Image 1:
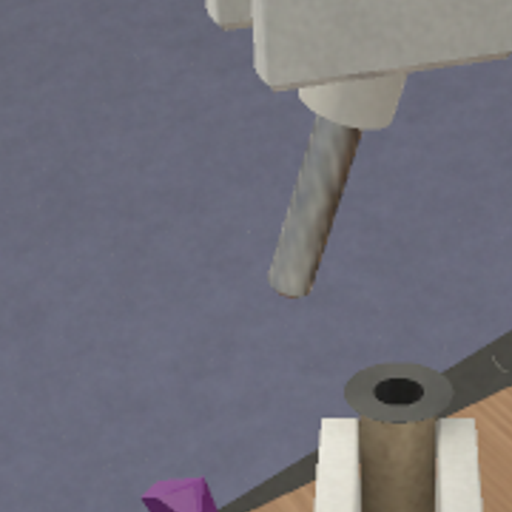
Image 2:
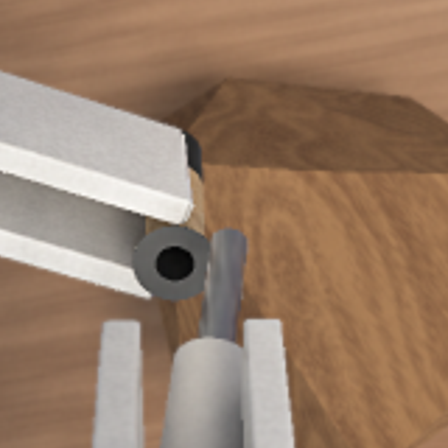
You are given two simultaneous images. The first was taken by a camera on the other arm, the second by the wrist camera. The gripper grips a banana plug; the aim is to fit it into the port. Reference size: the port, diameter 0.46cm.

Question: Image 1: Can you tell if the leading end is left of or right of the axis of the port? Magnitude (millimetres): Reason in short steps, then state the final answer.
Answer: Leading end at (287, 289), port at (398, 392)
Gap along the axis ≈ 9.0 mm
Pushed straight in, it lands at (291, 375)
Its miss has a component of 106.4 px left
Scale that way ≈ 11.01 px/mm
Offset = 106.4 / 11.01 = 9.7 mm
So: left, 9.7 mm
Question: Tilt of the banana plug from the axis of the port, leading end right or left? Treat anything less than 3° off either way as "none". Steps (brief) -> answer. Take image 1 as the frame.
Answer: Leading end at (287, 289)
10 mm back along its center line: (318, 190)
If it were straight, that would be at (283, 184)
The difference has a component of 35.5 px right
At about 11.94 px/mm, that's 35.5 / 11.94 = 3.0 mm
Its rear end leans asin(3.0 / 10) = 17° that way, so its leading end points left
So: left
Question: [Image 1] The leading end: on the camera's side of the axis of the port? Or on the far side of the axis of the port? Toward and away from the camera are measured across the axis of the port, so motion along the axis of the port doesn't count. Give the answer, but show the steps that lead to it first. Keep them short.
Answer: Image 1: leading end at (287, 289), port at (398, 392)
Image 2: leading end at (230, 238), port at (174, 263)
Let g be the gap along the axis, d the offset away from image 1's camera, and s the offset to the right in image 1
s ≈ -9.7 mm
In image 1 it looks 9.0 mm out along the axis: 0.83 g + 0.55 d + 0.02 s = 9.0
In image 2 it looks 5.9 mm across the axis (right is positive): 0.95 d - 0.31 s = 5.9
Solving: g = 9.1 mm, d = 3.0 mm
So: far side
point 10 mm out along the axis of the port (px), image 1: (399, 295)
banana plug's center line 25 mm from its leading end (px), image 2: (206, 419)
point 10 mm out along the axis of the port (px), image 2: (174, 308)
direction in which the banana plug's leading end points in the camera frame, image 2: [0.11, -0.77, 0.63]
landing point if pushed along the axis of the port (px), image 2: (227, 200)
